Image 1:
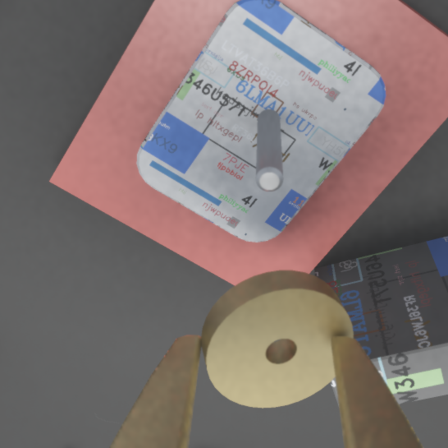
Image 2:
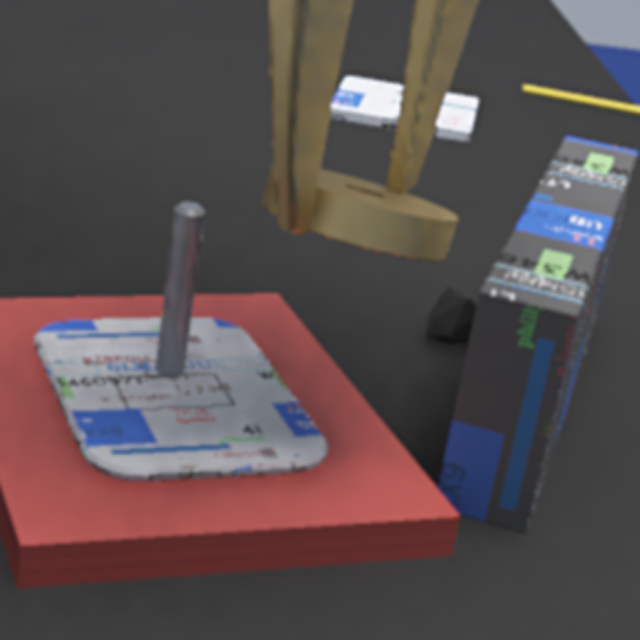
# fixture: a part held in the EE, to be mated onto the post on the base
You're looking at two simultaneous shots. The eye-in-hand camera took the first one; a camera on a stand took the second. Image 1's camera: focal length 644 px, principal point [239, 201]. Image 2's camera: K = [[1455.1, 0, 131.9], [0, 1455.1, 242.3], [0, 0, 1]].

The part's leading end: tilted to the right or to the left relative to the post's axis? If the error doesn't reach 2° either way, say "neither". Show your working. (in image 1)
Leading end at [272, 330]
10 mm back along its center line: [283, 356]
If it were straight, that would be at [273, 357]
The difference has a component of 10.1 px to the right
At about 4.08 px/mm, that's 10.1 / 4.08 = 2.5 mm
Its tail end leans asin(2.5 / 10) = 14° that way, so its leading end points to the left
Answer: left
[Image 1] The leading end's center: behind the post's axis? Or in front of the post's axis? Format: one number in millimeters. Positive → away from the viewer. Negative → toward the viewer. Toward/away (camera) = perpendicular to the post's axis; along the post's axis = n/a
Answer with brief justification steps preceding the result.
Image 1: leading end at [272, 330], post at [269, 181]
Image 2: leading end at [352, 230], post at [190, 206]
Let g be the gap along the axis, d the offset away from image 1's camera, and s the offset to the right in image 1
s ≈ 0.3 mm
In image 1 it looks 38.5 mm out along the axis: 0.45 g + 0.89 d = 38.5
In image 2 it looks -0.8 mm out along the axis: 0.94 g - 0.2 d + 0.29 s = -0.8
Solving: g = 7.5 mm, d = 39.5 mm
Answer: 39.5
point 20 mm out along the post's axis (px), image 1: [270, 224]
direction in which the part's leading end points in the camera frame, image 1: [-0.21, -0.47, 0.86]
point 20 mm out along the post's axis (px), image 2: [201, 117]
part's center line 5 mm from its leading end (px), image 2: [360, 206]
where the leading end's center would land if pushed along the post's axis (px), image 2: [346, 264]
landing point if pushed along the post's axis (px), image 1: [272, 311]
